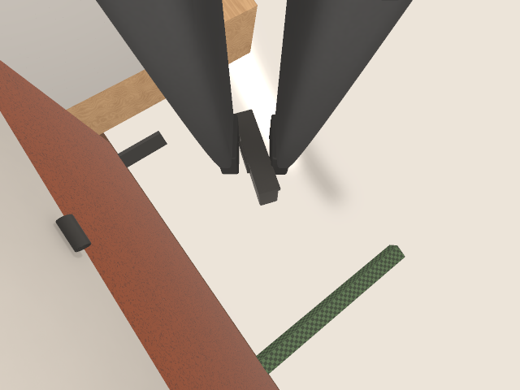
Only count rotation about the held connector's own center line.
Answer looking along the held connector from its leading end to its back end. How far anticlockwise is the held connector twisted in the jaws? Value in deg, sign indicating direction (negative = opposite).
-16
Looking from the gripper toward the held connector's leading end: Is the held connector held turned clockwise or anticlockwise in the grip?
Anticlockwise
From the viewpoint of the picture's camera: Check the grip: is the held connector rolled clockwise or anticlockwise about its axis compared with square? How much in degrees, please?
Anticlockwise, 16 degrees
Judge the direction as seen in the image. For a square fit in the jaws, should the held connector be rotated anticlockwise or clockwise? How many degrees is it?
Clockwise, 16 degrees
